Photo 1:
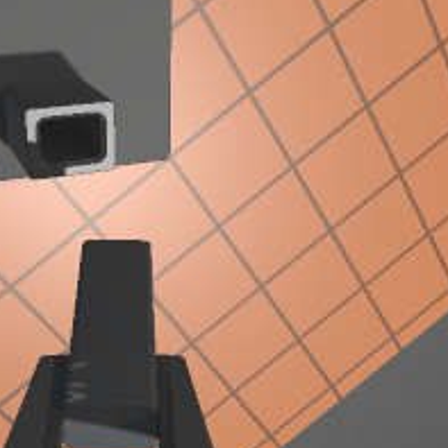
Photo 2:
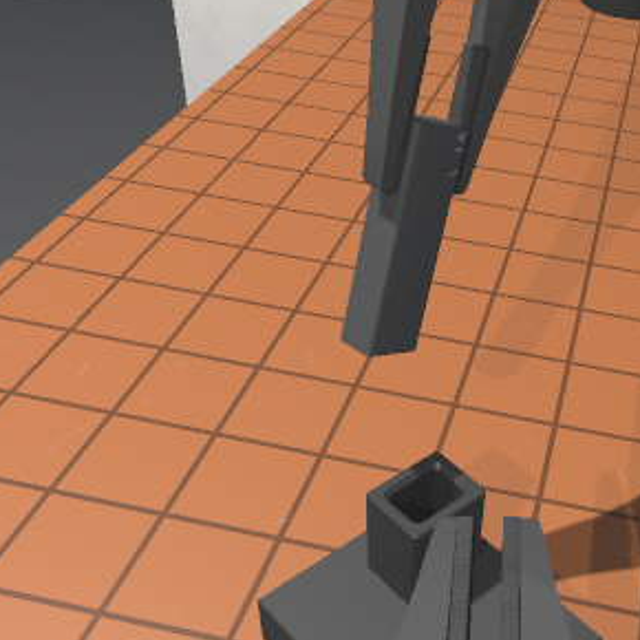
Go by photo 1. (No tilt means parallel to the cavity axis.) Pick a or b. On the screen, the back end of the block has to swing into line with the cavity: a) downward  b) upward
b
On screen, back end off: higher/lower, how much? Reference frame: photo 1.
Lower, 6°
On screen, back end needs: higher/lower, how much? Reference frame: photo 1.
Higher, 6°
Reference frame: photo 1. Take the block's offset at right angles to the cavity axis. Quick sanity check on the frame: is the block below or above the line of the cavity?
Below
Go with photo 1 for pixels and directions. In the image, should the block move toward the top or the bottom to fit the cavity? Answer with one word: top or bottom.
top
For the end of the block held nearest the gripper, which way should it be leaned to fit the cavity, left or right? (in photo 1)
right
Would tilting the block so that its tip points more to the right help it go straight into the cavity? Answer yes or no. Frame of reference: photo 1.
no
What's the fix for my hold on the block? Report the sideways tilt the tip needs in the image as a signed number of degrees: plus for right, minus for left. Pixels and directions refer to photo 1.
-20°
